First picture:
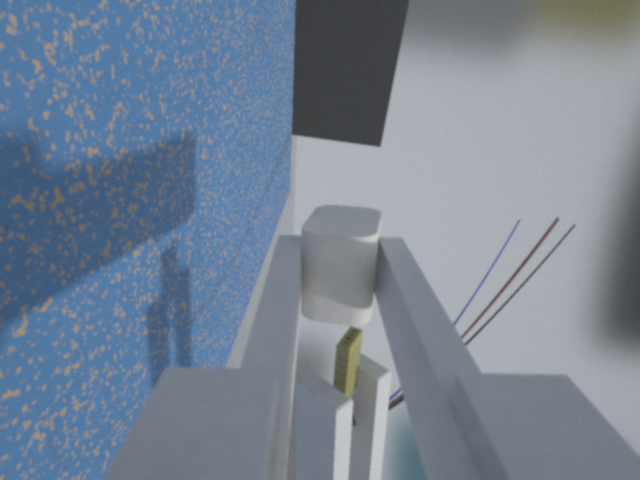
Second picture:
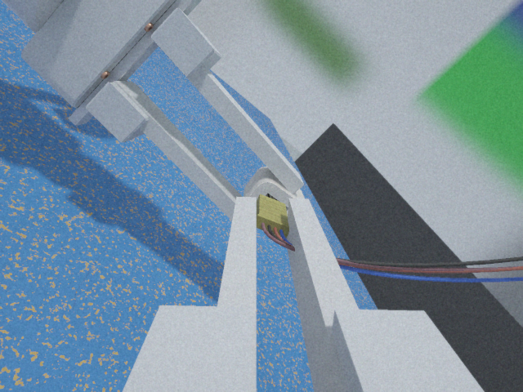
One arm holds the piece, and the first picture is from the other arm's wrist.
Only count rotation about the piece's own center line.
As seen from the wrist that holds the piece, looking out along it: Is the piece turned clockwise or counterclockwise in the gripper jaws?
Clockwise
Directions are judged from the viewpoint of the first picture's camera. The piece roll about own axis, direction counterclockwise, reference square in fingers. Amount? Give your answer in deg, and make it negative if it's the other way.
21
